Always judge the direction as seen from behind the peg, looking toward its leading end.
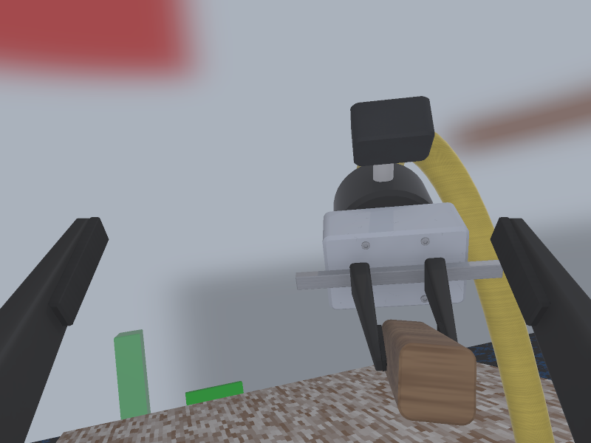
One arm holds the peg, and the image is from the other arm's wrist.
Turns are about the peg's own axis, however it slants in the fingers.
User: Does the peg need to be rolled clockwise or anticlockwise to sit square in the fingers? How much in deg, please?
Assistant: Clockwise, 7°
